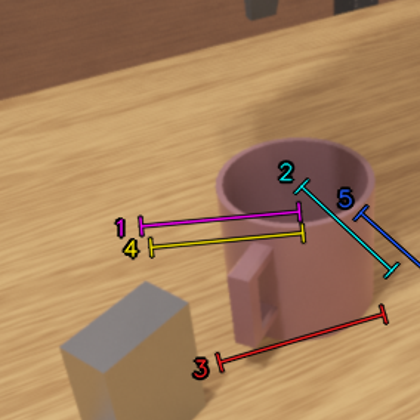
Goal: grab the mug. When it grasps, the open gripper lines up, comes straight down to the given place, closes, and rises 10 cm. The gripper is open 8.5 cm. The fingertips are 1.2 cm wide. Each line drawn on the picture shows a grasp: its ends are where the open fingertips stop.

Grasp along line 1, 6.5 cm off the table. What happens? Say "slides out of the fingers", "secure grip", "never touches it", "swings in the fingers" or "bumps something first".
secure grip
